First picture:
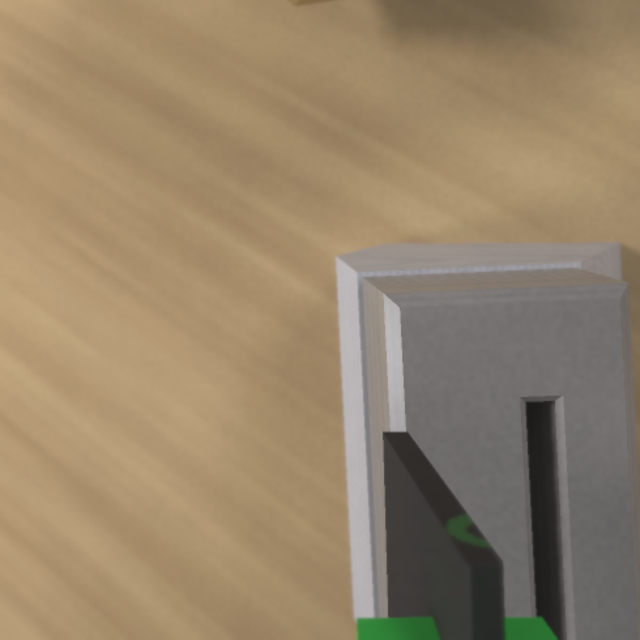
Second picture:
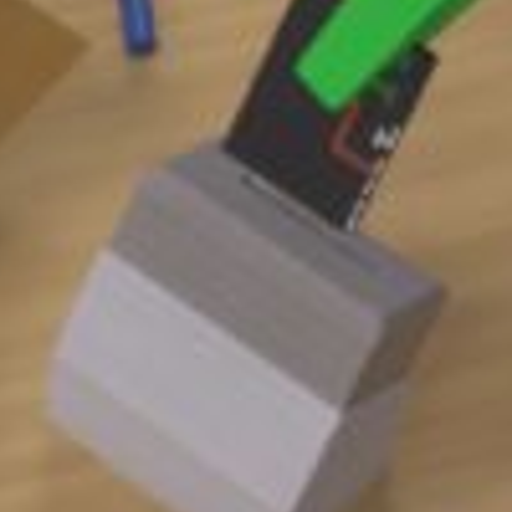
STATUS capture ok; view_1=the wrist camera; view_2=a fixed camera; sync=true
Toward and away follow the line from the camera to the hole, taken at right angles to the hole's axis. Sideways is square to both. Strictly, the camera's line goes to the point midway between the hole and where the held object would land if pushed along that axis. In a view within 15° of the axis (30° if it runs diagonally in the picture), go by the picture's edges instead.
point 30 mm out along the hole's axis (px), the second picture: (391, 61)
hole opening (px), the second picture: (311, 222)
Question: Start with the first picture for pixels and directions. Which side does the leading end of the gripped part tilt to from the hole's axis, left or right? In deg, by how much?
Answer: 0 degrees
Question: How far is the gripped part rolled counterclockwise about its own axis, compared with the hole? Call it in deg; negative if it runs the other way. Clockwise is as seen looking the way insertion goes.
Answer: -1
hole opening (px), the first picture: (548, 534)
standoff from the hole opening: 9.8 mm
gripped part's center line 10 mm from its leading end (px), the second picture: (312, 137)
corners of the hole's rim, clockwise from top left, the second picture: (243, 180), (251, 176), (380, 264), (372, 268)
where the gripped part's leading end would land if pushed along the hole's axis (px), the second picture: (260, 244)
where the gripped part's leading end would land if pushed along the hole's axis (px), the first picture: (381, 533)
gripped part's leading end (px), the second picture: (286, 191)
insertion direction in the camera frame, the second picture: [-0.31, 0.82, 0.48]
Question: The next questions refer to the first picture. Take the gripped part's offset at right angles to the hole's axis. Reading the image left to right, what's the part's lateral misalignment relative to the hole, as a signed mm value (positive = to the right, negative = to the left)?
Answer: -15.5 mm
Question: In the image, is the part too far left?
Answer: Yes
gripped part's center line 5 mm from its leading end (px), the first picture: (409, 594)
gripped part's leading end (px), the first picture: (398, 572)
